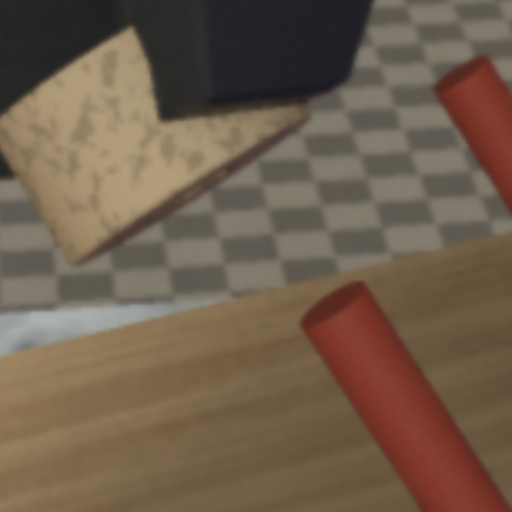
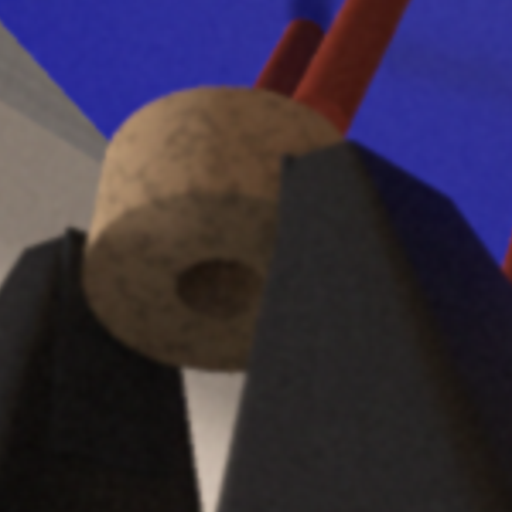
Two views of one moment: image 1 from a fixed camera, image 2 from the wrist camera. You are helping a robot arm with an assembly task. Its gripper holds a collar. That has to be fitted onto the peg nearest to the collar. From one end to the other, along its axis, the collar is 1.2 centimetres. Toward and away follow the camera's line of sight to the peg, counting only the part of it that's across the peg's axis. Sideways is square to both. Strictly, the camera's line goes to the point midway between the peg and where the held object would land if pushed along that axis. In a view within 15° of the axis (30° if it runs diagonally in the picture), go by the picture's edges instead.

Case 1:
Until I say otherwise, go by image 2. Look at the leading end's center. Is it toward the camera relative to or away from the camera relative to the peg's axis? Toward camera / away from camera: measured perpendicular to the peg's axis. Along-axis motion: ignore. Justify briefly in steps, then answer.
Image 2: leading end at [231, 181], peg at [317, 121]
Image 1: leading end at [194, 191], peg at [332, 304]
Let g be the gap along the axis, d the offset away from image 2's camera, and s the offset to the right in image 2
s ≈ -4.3 mm
In image 2 it looks 7.8 mm out along the axis: 0.69 g + 0.73 d + 0.02 s = 7.8
In image 1 it looks 13.1 mm out along the axis: 0.96 g - 0.1 d + 0.26 s = 13.1
Solving: g = 14.5 mm, d = -2.9 mm
Answer: toward

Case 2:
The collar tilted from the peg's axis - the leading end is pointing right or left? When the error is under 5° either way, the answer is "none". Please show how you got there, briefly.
Leading end at [231, 181]
10 mm back along its center line: [223, 268]
If it were straight, that would be at [188, 261]
The difference has a component of 33.6 px right
At about 12.46 px/mm, that's 33.6 / 12.46 = 2.7 mm
Its tail end leans asin(2.7 / 10) = 16° that way, so its leading end points left
Answer: left
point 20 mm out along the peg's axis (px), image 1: [197, 97]
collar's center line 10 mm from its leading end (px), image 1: [126, 82]
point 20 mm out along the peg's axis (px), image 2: [244, 266]
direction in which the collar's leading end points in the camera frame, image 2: [0.01, -0.77, 0.64]
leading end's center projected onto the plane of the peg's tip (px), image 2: [286, 80]
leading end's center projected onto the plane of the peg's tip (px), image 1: [293, 343]

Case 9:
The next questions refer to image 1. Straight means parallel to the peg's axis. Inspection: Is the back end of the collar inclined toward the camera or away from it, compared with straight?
The back end is inclined 16° away from the camera.

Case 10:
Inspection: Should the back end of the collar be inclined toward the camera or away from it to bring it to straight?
The back end should be inclined 16° toward the camera.
